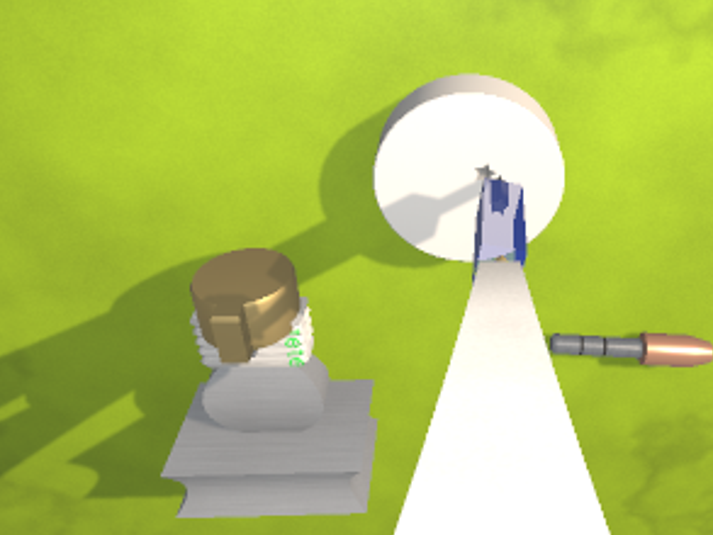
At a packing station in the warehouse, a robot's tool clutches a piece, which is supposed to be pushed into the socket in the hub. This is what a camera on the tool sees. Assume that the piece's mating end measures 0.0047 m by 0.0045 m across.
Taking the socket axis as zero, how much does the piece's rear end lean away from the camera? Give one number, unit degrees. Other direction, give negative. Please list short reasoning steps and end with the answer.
If it were straight, the piece would be seen about 29° from end-on
It's seen about 24° from end-on
Its rear end leans 29 - 24 = 5° toward the camera, so its tip points away from the camera
=> -5
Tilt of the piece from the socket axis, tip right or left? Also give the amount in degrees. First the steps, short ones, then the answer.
Tip at [498, 181]
30 mm back along its center line: [499, 236]
If it were straight, that would be at [505, 246]
The difference has a component of 5.8 px left
At about 4.55 px/mm, that's 5.8 / 4.55 = 1.3 mm
Its rear end leans asin(1.3 / 30) = 2° that way, so its tip points right
=> Right, 2°
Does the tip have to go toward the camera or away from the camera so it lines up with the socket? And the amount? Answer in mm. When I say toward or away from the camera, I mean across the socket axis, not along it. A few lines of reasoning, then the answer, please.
Tip at [498, 181], socket at [484, 174]
Gap along the axis ≈ 2.8 mm
Pushed straight in, it lands at [498, 176]
Its miss has a component of 3.2 px away from the camera
Scale that way ≈ 3.39 px/mm
Offset = 3.2 / 3.39 = 0.9 mm
=> Toward, 0.9 mm
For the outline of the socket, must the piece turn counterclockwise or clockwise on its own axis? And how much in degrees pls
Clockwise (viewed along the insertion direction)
Can't tell exactly from this view: probably between 23° clockwise and 13° counterclockwise. I'd look again from closer, or from another side.
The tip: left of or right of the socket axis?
Right
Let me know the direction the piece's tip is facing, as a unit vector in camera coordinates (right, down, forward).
[0.01, -0.46, 0.89]
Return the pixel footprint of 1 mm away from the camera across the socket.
3.4
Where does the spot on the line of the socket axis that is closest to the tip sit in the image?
[485, 179]
